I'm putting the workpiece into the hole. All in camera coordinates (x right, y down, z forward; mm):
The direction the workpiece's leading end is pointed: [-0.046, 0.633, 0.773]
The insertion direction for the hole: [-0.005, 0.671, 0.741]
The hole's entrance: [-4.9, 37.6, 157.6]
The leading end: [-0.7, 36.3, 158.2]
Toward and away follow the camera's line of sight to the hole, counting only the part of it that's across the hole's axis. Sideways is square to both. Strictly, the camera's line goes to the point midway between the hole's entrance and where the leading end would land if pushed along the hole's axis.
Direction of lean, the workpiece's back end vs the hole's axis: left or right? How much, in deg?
right, 2°

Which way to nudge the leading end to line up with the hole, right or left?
left

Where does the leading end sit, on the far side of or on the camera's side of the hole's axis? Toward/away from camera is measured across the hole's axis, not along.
far side

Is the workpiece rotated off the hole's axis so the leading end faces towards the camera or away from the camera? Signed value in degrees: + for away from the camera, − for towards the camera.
+3
